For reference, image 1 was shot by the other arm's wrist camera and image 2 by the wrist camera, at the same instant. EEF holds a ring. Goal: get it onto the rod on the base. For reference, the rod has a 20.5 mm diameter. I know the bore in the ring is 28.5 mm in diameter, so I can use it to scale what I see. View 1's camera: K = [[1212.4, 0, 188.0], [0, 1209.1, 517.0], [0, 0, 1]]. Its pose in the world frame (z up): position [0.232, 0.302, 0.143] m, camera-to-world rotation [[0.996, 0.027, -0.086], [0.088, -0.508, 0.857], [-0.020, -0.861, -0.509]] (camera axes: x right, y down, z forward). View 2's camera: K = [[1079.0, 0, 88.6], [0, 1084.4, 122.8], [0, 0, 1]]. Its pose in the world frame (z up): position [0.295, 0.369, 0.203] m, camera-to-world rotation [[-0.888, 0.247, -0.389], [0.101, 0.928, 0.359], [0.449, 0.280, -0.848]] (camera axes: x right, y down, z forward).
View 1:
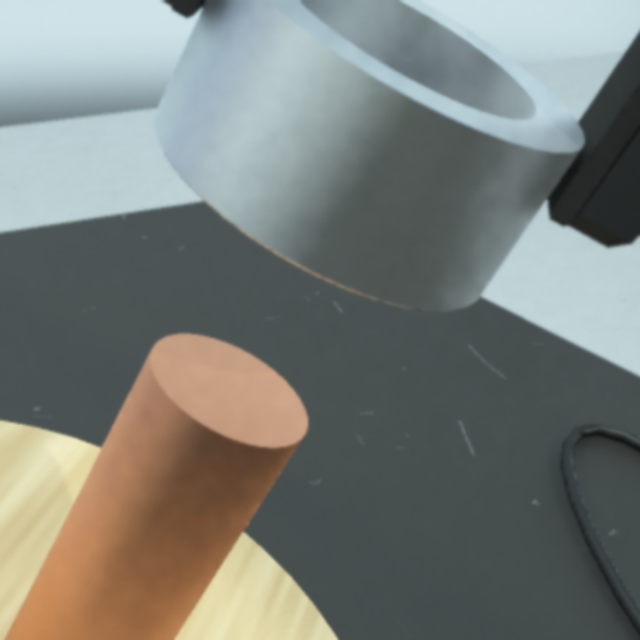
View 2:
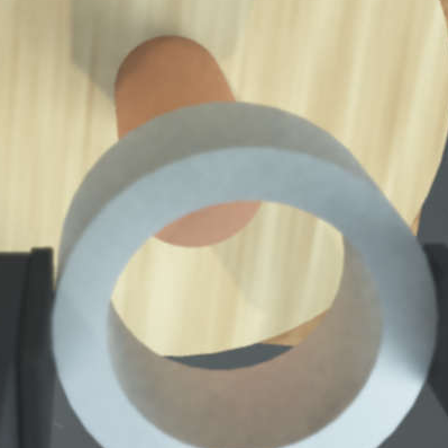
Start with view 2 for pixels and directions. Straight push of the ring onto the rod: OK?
Yes. It's lined up and straight, so slide it straight on.

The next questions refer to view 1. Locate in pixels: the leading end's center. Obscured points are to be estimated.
(322, 198)

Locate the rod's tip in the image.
(230, 388)

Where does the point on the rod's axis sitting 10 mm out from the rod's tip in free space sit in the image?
(269, 320)

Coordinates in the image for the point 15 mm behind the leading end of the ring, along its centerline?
(394, 70)

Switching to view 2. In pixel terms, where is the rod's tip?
(194, 179)

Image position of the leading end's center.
(223, 261)

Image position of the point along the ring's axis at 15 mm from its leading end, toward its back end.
(240, 317)

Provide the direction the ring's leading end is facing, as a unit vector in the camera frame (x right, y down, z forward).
[0.00, -0.27, 0.96]

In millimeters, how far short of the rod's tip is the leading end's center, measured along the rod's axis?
24.4 mm

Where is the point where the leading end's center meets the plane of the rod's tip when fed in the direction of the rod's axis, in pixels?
(203, 193)

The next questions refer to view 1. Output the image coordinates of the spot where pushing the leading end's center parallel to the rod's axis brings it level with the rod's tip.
(223, 375)
